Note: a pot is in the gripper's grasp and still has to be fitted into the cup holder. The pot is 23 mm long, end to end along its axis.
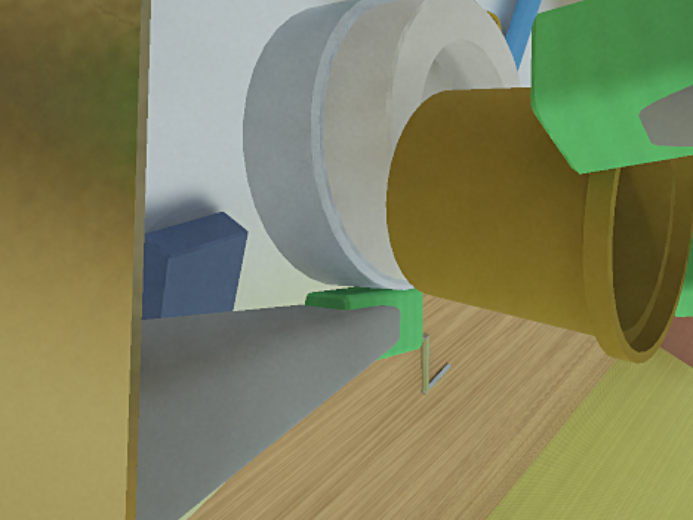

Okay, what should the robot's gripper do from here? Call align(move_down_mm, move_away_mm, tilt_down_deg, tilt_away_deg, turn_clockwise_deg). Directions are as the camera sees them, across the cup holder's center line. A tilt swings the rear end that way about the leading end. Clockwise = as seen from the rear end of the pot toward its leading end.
align(-6.9, 23.4, -6, 3, 0)

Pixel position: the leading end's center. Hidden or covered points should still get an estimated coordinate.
[450, 193]

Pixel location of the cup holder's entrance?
[472, 138]

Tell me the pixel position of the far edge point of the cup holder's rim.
[513, 138]

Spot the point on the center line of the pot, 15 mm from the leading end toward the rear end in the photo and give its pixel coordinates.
[576, 206]

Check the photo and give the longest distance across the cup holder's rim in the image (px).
197

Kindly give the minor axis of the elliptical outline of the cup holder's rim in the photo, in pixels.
93

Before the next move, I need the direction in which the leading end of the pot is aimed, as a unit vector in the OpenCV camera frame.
[-0.84, -0.08, 0.54]

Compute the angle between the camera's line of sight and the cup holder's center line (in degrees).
62

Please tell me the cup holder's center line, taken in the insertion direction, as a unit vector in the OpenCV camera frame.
[-0.86, 0.03, 0.50]

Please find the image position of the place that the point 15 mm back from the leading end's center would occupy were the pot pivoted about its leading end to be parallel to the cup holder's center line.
[579, 190]

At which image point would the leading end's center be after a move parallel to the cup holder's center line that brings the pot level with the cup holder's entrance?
[381, 194]

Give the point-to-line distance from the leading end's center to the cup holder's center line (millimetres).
24.4

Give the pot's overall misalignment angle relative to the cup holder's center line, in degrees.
7
